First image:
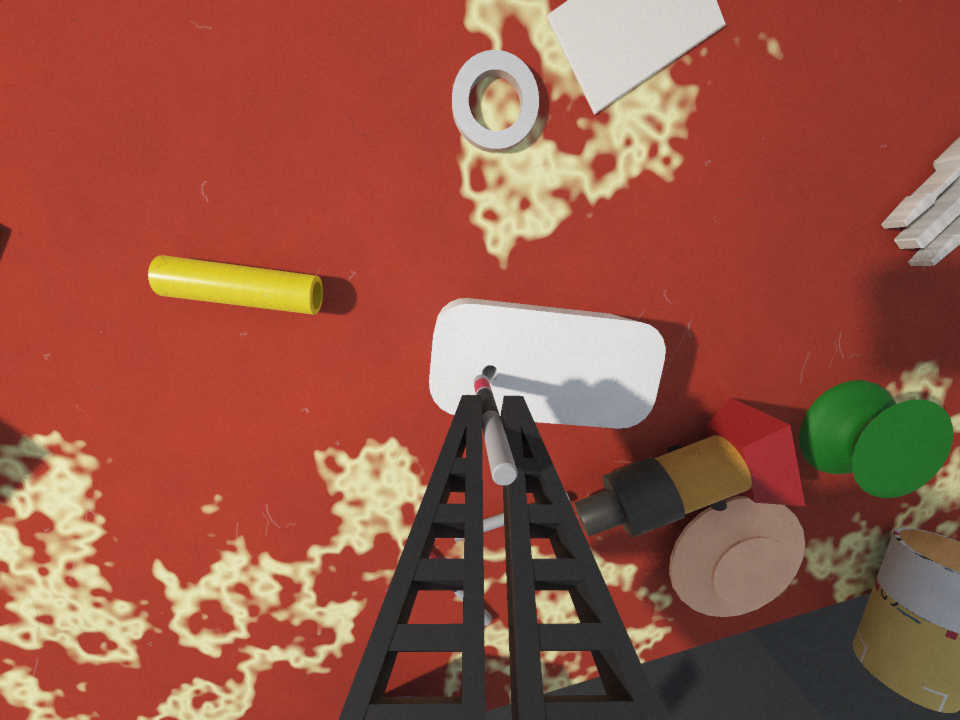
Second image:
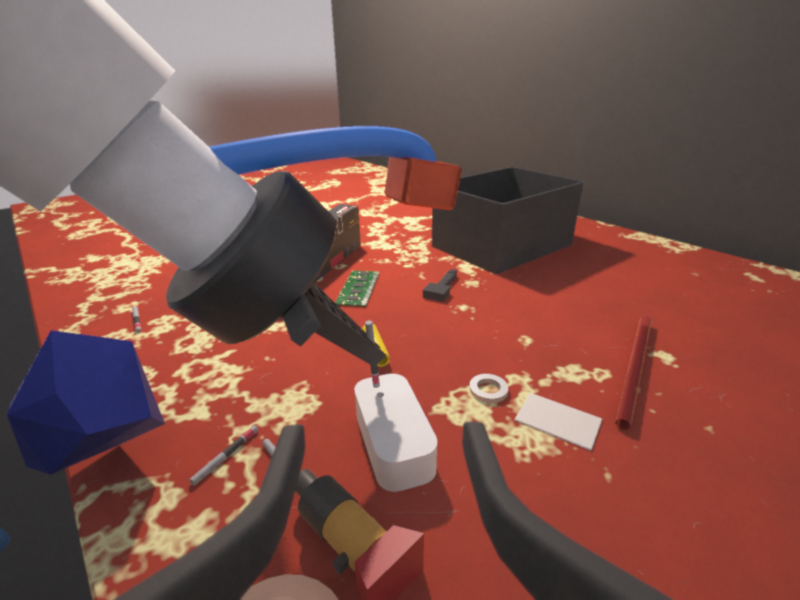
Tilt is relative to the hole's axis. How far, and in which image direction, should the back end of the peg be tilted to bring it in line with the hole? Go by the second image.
3.2° to the right
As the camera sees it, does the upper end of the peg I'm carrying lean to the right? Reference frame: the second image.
No
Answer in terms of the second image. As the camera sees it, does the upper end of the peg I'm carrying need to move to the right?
Yes
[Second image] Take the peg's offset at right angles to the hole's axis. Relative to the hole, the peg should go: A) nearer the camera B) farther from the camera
A
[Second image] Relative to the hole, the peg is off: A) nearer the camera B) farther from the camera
B
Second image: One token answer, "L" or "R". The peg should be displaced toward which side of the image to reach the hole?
R
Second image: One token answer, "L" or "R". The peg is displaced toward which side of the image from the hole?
L
